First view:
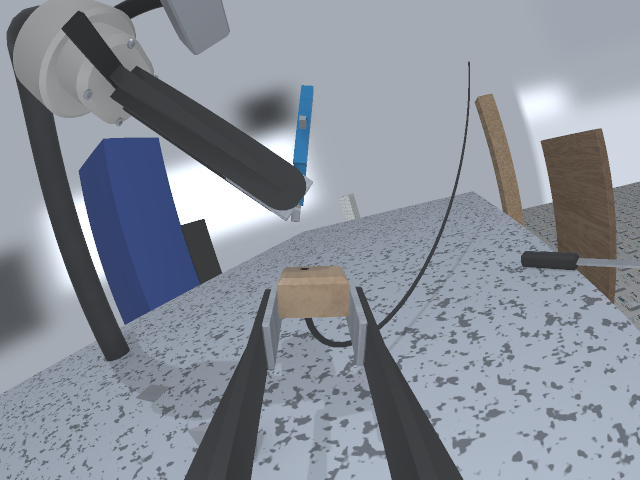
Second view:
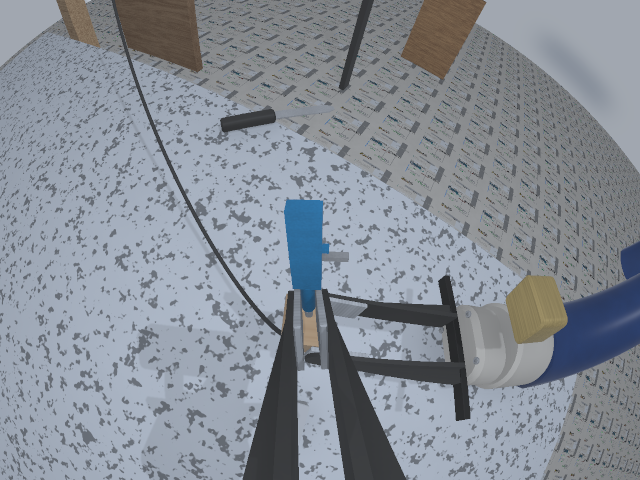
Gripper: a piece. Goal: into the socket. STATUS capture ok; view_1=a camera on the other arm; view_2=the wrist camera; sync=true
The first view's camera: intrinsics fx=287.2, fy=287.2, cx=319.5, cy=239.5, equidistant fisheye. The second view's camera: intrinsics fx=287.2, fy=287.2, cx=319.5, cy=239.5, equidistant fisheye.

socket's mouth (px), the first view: x=304, y=268
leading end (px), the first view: x=295, y=221
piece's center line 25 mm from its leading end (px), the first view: x=300, y=163
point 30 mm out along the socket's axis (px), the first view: x=302, y=199
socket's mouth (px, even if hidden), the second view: x=296, y=323
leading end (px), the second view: x=309, y=314
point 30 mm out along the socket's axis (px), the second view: x=303, y=297
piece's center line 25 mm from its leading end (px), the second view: x=307, y=281
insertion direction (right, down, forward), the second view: [-0.18, 0.60, 0.78]
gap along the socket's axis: 21 mm
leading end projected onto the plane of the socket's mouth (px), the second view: x=303, y=330
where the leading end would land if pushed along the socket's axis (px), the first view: x=296, y=271
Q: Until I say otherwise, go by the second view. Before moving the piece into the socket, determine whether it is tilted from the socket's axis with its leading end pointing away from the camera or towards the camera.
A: towards
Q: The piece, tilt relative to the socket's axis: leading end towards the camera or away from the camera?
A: towards
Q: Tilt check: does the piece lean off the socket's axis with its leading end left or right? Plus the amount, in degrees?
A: 11° right
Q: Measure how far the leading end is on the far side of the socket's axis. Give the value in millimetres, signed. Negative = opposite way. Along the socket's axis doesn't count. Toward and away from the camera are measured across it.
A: -2
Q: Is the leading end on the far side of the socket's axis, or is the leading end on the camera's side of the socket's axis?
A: camera's side
